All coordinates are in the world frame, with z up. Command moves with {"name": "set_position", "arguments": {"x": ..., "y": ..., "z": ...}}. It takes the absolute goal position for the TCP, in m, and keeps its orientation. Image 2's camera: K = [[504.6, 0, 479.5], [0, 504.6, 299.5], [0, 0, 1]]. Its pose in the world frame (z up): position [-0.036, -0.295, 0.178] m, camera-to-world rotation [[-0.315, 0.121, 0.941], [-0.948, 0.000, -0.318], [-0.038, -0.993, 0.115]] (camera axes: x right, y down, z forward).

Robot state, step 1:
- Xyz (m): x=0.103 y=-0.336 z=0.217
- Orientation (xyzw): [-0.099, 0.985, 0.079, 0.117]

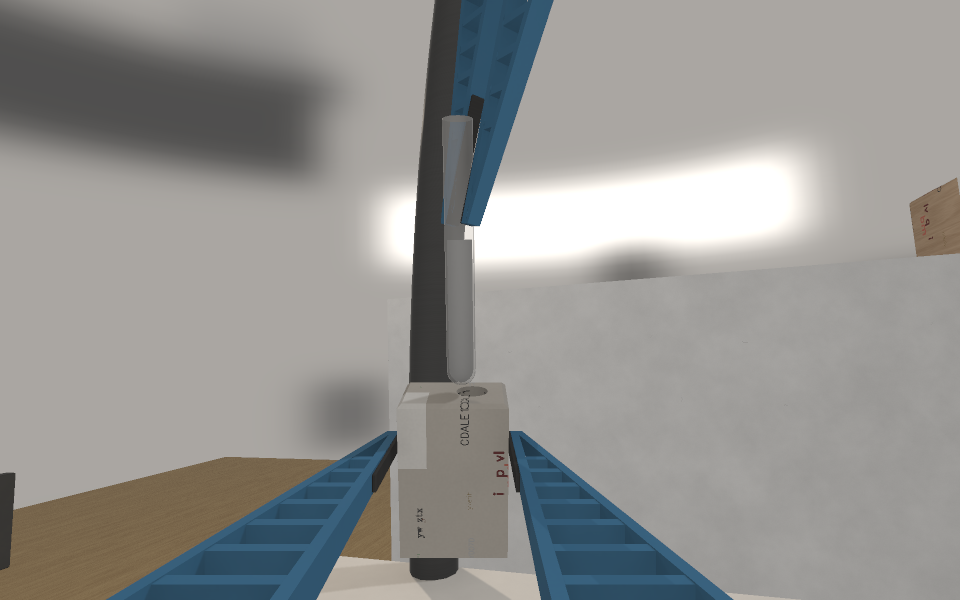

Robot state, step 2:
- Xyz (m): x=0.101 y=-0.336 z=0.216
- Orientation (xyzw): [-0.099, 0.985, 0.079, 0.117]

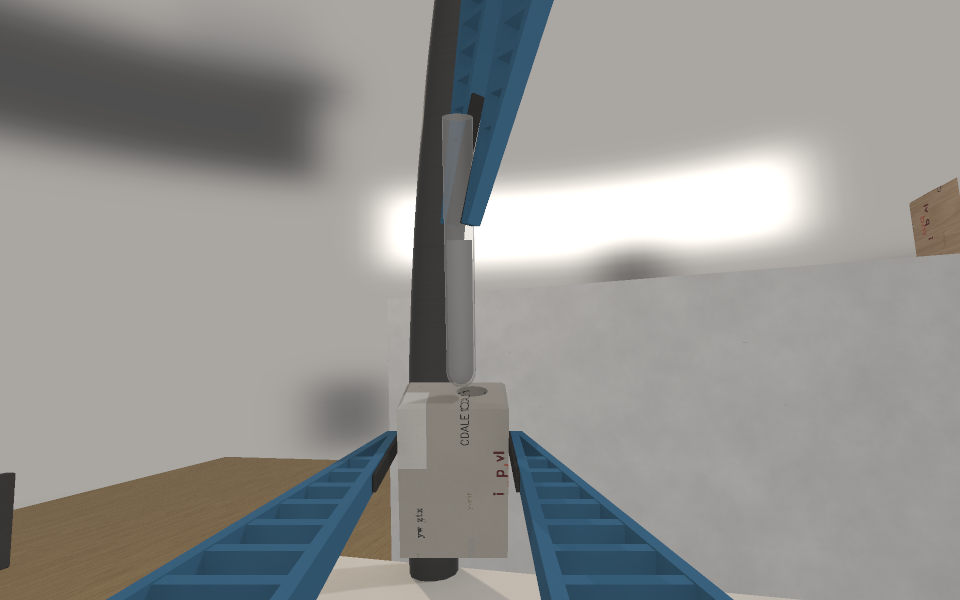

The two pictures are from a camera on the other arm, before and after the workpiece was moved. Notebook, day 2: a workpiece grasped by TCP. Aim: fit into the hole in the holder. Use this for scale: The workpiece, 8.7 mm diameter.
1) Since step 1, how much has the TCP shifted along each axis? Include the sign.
x=-0.002 y=0.000 z=-0.001
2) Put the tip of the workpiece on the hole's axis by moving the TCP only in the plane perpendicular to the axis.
{"name": "set_position", "arguments": {"x": 0.103, "y": -0.340, "z": 0.217}}
